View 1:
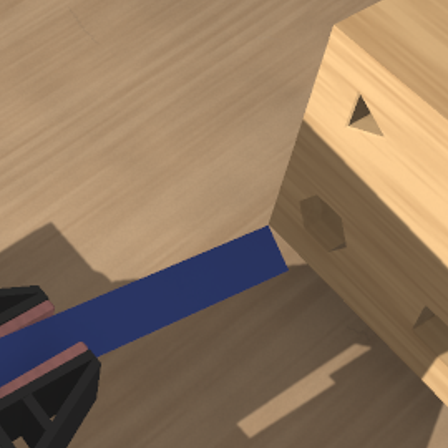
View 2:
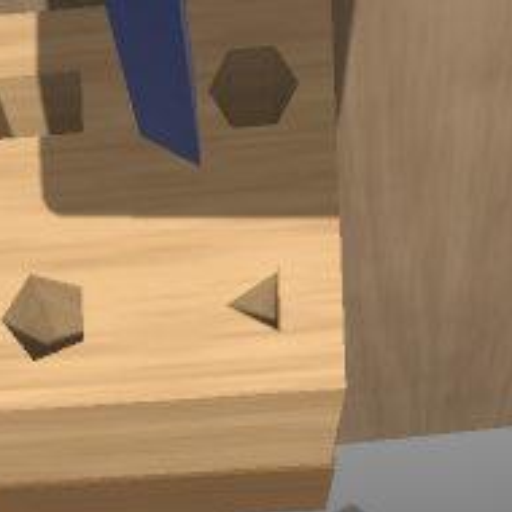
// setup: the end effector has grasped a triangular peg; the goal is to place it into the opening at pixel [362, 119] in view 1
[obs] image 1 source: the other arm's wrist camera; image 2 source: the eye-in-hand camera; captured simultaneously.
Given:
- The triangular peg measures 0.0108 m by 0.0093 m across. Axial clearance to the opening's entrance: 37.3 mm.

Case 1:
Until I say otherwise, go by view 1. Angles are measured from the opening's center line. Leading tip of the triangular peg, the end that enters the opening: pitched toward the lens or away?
Away
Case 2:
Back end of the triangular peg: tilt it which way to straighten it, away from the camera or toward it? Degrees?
Away from the camera, 12°
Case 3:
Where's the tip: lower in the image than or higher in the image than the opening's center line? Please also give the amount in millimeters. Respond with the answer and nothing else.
Lower, 15.2 mm
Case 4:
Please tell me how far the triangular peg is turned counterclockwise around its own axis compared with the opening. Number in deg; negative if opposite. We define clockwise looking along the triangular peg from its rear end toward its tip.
1
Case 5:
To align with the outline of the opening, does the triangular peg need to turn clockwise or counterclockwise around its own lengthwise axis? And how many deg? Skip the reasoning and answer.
Clockwise, 1°
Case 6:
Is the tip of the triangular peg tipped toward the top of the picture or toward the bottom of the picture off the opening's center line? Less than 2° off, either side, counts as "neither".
Down
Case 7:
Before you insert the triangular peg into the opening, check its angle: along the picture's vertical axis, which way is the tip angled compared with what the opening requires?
Down
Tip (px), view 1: (269, 250)
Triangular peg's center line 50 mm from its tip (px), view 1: (96, 326)
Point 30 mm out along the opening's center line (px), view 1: (264, 174)
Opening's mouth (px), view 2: (261, 300)
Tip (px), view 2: (179, 131)
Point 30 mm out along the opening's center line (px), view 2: (261, 210)
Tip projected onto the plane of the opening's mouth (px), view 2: (194, 258)
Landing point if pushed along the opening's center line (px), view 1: (391, 179)
